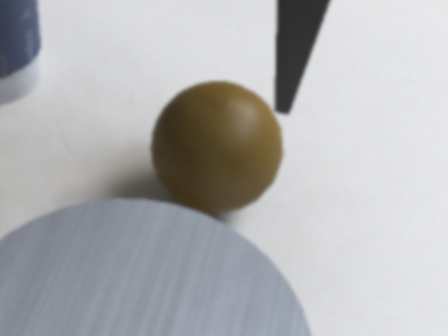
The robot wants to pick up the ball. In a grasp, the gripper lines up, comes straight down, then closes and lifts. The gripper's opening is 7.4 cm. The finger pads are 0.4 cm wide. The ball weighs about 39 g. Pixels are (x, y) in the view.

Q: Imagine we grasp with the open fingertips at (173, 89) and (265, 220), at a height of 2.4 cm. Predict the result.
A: It's held firmly, and lifts cleanly.
